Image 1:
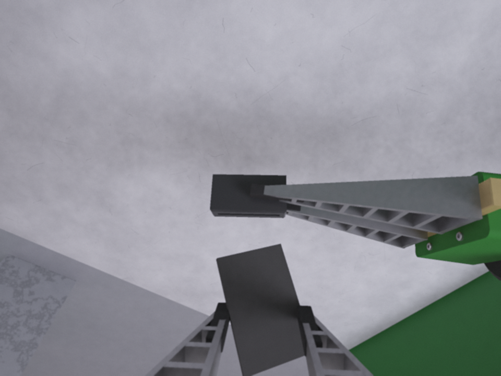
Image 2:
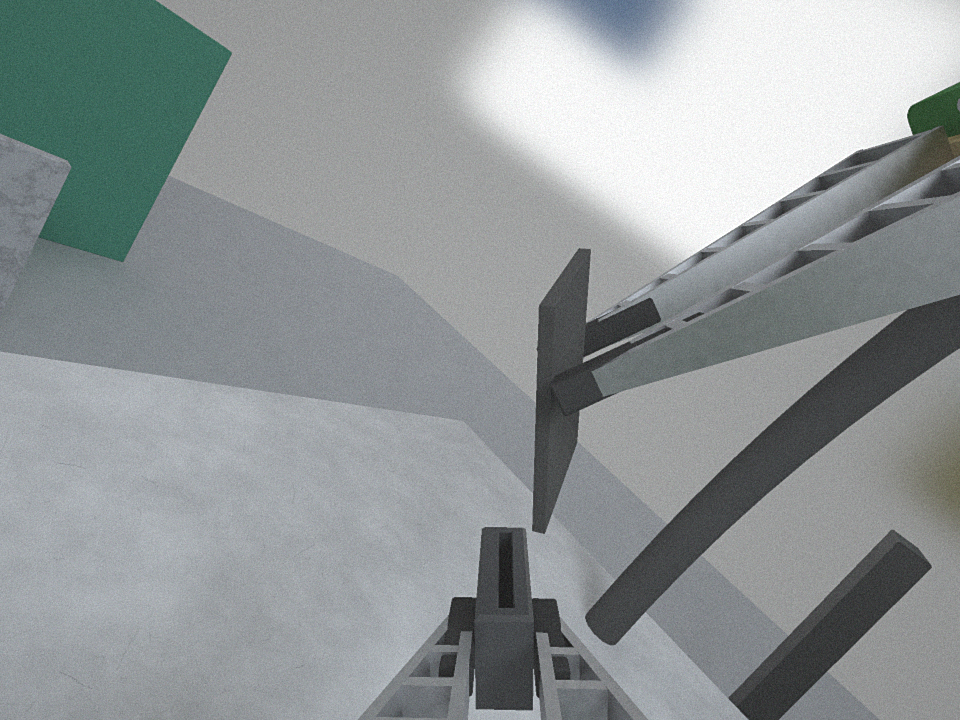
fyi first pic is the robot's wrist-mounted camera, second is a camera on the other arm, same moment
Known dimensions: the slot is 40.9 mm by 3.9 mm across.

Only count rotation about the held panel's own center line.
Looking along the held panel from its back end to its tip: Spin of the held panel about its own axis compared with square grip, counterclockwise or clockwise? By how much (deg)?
17.7 degrees clockwise
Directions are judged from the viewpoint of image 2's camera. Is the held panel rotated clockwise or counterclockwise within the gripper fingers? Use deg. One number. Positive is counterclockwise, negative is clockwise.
-17.7
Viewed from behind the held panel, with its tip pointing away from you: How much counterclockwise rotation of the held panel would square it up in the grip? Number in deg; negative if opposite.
17.7
